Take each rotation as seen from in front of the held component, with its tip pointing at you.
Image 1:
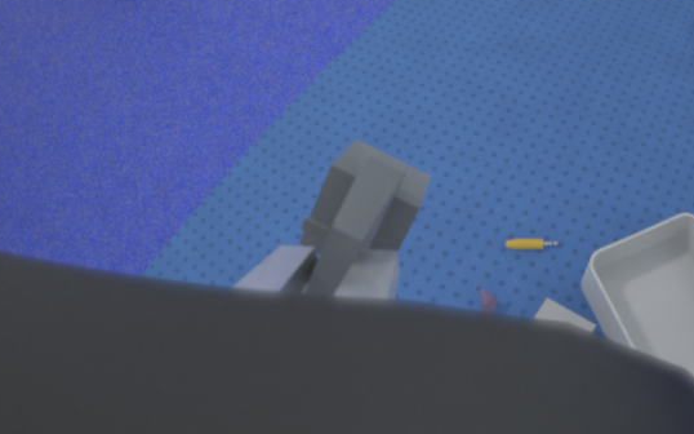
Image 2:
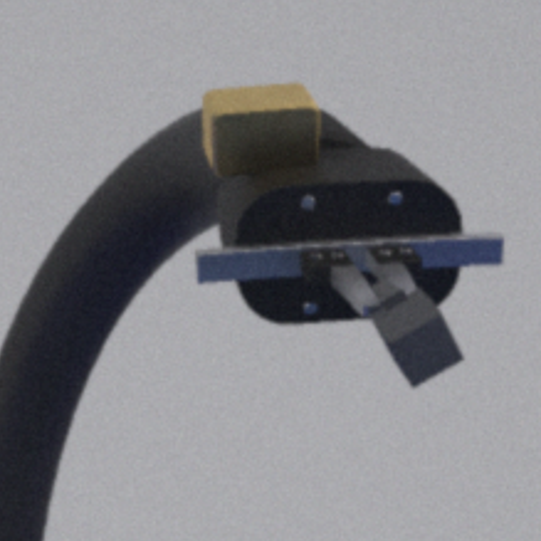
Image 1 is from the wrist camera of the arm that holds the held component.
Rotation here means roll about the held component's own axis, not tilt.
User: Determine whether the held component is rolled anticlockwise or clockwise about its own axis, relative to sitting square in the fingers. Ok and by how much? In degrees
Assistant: Anticlockwise, 27.6°
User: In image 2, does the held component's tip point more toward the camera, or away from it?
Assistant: Toward
